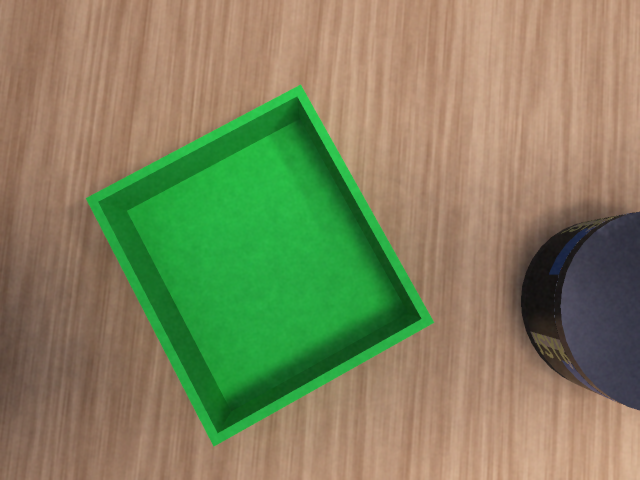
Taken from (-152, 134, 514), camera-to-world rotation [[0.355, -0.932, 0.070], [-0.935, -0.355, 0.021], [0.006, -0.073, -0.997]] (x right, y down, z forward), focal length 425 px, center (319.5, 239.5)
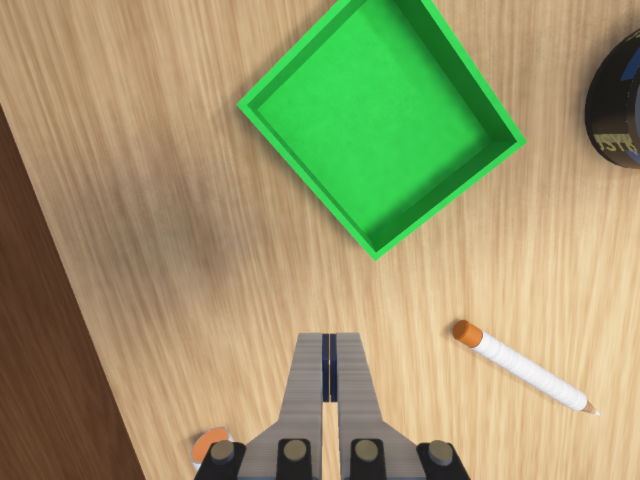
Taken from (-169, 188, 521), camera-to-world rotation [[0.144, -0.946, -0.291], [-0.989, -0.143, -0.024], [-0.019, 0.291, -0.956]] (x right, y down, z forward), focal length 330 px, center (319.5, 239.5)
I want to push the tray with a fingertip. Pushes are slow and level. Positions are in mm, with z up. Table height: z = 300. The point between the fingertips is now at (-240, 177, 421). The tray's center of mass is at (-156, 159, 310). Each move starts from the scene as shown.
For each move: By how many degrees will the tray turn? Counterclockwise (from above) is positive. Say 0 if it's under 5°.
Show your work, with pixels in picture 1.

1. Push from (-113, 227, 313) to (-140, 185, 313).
Center of mass: (264, 261)
Path: (166, 126) to (226, 209)
The line of the push goes through the center of mass.
That leaves almost no lever to turn it.
Answer: 0

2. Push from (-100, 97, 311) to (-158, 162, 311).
Center of mass: (264, 261)
Path: (427, 198) to (257, 262)
Looking along the push, its line passes 1 mm right of the center of mass.
That leaves almost no lever to turn it.
Answer: 0

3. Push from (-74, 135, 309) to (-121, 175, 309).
Center of mass: (264, 261)
Path: (370, 123) to (261, 181)
Looking along the push, its line passes 35 mm right of the center of mass.
Pushing on the right turns it counterclockwise.
Answer: 27

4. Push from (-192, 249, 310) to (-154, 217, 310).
Center of mass: (264, 261)
Path: (61, 263) to (153, 214)
Looking along the push, its line passes 46 mm left of the center of mass.
Pushing on the left turns it clockwise.
Answer: -16

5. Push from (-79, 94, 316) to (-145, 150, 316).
Center of mass: (264, 261)
Path: (450, 158) to (290, 245)
The line of the push goes through the center of mass.
That leaves almost no lever to turn it.
Answer: 0

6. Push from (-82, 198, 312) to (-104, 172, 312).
Center of mass: (264, 261)
Path: (245, 90) to (278, 150)
Looking along the push, its line passes 31 mm left of the center of mass.
Pushing on the left turns it clockwise.
Answer: -13
